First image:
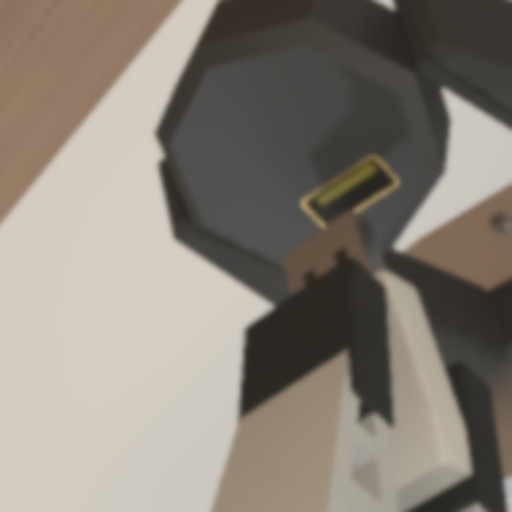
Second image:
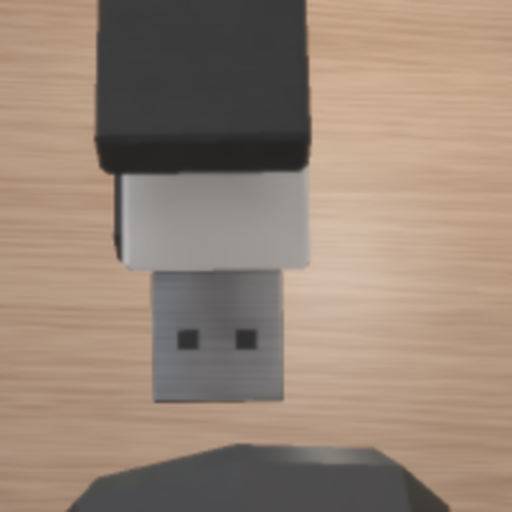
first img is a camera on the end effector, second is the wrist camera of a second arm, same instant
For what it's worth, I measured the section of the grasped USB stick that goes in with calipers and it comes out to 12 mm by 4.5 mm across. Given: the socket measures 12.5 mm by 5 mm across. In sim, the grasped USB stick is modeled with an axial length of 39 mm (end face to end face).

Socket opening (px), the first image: [349, 192]
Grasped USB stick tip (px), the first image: [325, 238]
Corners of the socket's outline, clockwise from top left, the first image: [303, 202], [373, 156], [397, 182], [326, 227]
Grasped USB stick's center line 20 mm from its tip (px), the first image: [364, 362]
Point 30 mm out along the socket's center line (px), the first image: [320, 333]
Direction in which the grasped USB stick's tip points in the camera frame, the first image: [-0.23, -0.80, 0.55]
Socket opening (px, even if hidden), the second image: [266, 474]
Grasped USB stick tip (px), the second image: [218, 400]
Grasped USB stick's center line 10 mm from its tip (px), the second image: [217, 291]
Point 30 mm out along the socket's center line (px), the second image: [227, 184]
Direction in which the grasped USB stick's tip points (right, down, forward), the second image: [0.01, 1.00, -0.04]
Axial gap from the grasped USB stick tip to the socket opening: 7.4 mm
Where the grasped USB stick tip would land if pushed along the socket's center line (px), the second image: [227, 477]
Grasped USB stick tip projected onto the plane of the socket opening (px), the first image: [332, 207]
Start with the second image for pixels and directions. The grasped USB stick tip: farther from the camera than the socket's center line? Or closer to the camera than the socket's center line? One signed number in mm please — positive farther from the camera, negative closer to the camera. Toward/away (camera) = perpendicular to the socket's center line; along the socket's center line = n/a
-0.6
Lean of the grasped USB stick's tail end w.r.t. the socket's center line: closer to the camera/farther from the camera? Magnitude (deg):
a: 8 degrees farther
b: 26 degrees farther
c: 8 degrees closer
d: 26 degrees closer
d
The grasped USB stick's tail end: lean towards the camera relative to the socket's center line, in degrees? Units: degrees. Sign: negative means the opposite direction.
26
